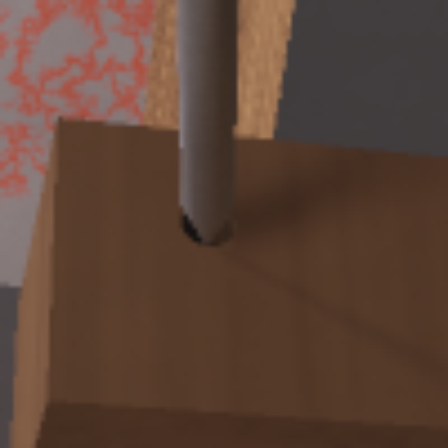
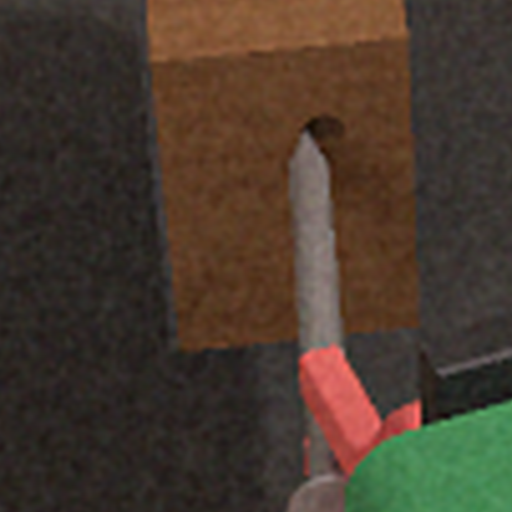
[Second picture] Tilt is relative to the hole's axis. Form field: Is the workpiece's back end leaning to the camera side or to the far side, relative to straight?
The back end leans 12° to the camera side.
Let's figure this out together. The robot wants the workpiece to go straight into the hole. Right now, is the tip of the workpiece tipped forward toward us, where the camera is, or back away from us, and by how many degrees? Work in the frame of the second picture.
Back away from us, 12 degrees.
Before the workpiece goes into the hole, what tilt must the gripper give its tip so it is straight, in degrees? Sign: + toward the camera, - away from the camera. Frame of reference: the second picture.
+12°
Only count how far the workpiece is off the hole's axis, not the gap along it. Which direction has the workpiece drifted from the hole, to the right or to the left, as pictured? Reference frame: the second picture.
It has drifted to the left.
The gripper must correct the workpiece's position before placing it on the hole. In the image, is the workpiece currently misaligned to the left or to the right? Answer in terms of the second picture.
To the left
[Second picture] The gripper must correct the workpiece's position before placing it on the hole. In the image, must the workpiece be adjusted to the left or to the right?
To the right
